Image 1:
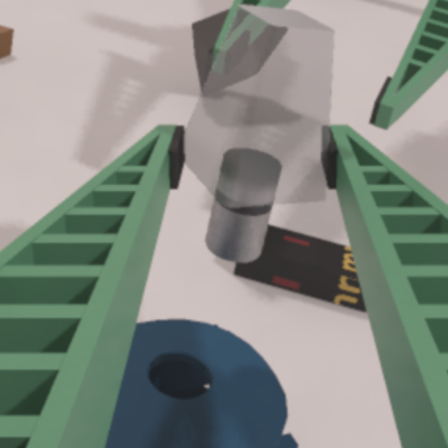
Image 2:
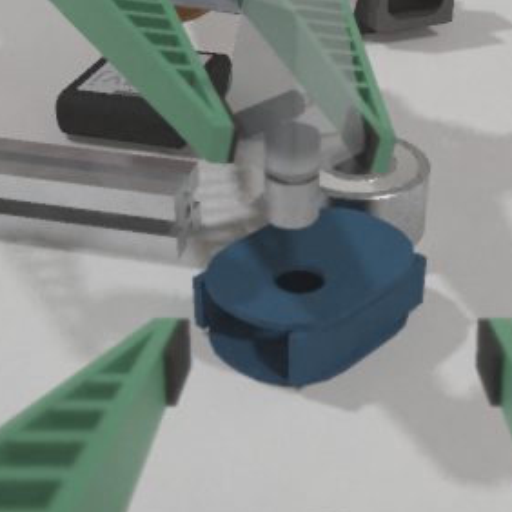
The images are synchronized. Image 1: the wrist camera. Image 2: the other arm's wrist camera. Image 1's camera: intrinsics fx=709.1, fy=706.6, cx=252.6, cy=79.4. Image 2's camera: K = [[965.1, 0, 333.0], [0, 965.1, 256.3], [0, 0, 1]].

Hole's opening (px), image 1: x=180, y=374
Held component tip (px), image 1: x=232, y=247
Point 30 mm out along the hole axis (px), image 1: x=210, y=238
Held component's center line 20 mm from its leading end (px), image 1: x=254, y=154
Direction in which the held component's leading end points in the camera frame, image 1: [-0.21, 0.93, 0.29]
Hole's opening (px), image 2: x=299, y=277
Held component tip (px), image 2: x=291, y=215
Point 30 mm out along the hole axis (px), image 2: x=301, y=162
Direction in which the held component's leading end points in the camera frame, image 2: [-0.03, 0.84, 0.54]
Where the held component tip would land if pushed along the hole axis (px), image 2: x=291, y=305
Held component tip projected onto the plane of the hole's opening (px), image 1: x=209, y=345
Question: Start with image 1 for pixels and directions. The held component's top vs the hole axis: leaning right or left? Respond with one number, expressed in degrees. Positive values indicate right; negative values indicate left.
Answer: 0
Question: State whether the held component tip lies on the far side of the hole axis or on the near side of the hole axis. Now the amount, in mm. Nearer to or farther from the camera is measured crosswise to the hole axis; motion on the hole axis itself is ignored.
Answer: Far side, 10.3 mm
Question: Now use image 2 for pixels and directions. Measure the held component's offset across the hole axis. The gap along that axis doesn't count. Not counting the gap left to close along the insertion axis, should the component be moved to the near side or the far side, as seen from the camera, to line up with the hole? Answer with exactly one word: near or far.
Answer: far
